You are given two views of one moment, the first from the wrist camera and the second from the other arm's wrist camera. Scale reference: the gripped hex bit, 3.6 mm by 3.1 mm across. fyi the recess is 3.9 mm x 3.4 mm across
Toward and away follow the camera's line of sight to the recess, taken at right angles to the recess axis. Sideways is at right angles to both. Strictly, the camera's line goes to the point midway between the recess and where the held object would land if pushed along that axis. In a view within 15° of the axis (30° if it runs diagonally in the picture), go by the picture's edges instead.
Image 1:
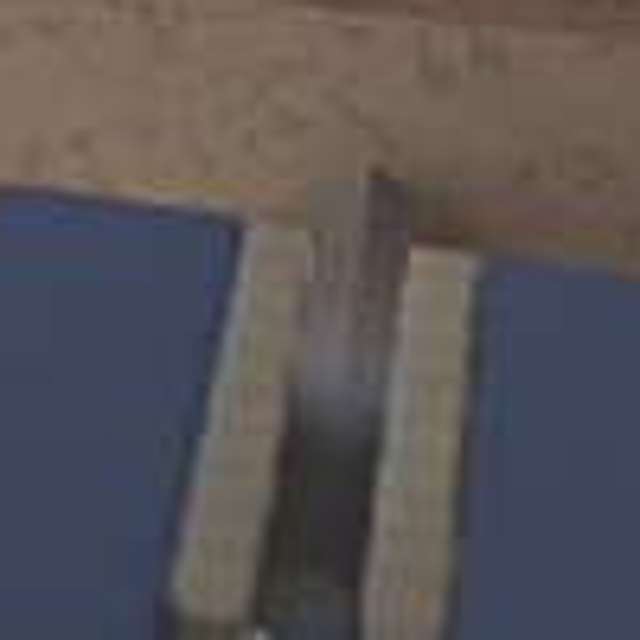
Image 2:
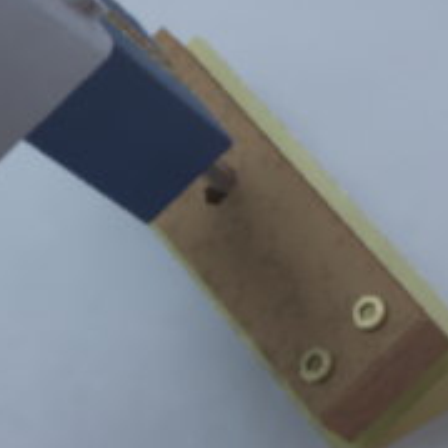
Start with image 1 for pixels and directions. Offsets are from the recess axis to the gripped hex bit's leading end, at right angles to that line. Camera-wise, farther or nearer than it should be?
Nearer
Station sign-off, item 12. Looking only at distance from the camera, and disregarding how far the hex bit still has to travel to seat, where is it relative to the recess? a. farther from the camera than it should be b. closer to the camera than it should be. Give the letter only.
b
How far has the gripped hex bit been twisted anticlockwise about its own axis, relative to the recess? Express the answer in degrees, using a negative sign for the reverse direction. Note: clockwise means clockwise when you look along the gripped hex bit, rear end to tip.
-2
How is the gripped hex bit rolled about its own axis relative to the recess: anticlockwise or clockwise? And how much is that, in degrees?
Clockwise, 2°
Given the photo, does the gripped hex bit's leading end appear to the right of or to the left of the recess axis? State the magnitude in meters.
0.0000 m
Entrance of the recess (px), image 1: (359, 255)
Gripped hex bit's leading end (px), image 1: (367, 207)
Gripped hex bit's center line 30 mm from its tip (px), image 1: (317, 541)
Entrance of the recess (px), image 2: (216, 192)
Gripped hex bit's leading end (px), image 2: (227, 181)
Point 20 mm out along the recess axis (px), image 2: (132, 125)
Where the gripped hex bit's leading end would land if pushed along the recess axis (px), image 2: (227, 181)
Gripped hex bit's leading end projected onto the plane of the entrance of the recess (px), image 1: (367, 206)
